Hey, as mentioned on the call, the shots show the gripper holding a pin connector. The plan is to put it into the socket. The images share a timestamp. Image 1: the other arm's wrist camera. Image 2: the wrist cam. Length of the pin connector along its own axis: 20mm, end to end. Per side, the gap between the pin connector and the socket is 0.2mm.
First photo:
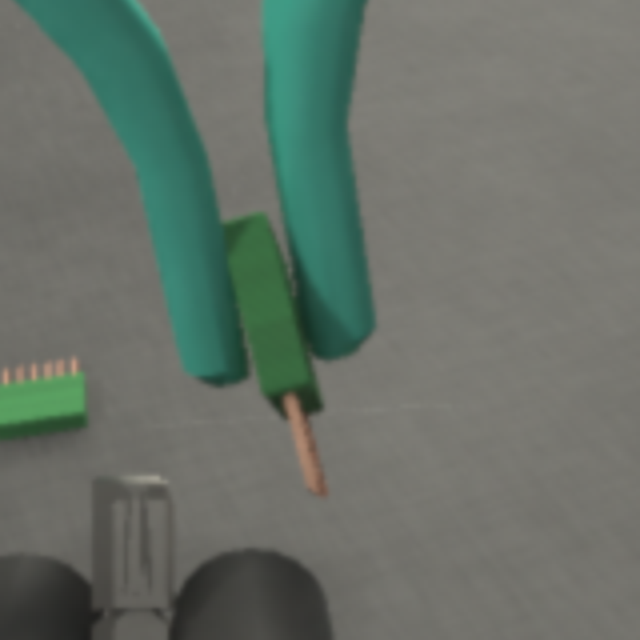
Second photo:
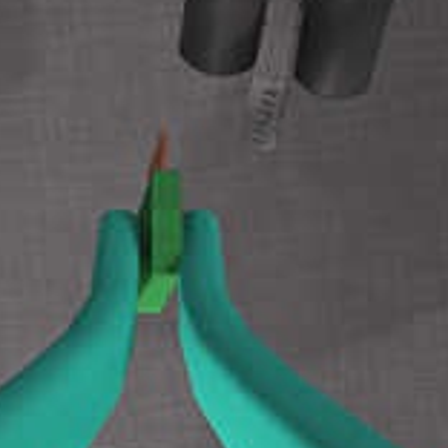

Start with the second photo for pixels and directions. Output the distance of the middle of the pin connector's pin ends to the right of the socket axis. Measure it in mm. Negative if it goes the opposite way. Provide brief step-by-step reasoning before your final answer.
Leading end at (157, 147), socket at (263, 119)
Gap along the axis ≈ 0.6 mm
Pushed straight in, it lands at (158, 143)
Its miss has a component of 96.5 px left
Scale that way ≈ 7.73 px/mm
Offset = 96.5 / 7.73 = 12.5 mm
Final answer: -12.5

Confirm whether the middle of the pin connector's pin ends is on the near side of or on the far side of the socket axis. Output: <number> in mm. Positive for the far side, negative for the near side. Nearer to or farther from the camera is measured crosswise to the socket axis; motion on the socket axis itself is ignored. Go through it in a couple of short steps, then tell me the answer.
The second photo: leading end at (157, 147), socket at (263, 119)
The first photo: leading end at (319, 492), socket at (136, 488)
Let g be the gap along the axis, d the offset away from the second photo's camera, and s the offset to the right in the second photo
s ≈ -12.5 mm
In the second photo it looks 6.4 mm out along the axis: 0.88 g + 0.47 d + 0.03 s = 6.4
In the first photo it looks -0.5 mm out along the axis: 1.0 g - 0.09 d - 0.01 s = -0.5
Solving: g = 0.6 mm, d = 13.3 mm
Final answer: 13.3

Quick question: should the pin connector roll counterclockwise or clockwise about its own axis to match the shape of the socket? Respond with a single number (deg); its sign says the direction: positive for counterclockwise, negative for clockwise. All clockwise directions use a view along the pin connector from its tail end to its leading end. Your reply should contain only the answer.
9

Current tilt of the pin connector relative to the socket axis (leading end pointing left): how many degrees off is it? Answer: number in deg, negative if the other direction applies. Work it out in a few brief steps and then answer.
Leading end at (157, 147)
20 mm back along its center line: (156, 294)
If it were straight, that would be at (120, 290)
The difference has a component of 35.4 px right
At about 8.1 px/mm, that's 35.4 / 8.1 = 4.4 mm
Its tail end leans asin(4.4 / 20) = 13° that way, so its leading end points left
Final answer: 13

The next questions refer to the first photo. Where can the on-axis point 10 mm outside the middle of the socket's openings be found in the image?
(134, 340)

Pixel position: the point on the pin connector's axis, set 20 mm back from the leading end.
(254, 243)

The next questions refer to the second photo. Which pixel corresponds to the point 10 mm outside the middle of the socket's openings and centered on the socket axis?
(249, 194)

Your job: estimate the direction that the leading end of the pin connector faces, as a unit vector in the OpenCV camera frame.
[-0.01, -0.84, 0.54]

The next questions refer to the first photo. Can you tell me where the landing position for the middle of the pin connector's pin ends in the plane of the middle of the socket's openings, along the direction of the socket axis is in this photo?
(319, 501)

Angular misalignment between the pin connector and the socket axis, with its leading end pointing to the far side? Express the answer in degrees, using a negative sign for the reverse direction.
0
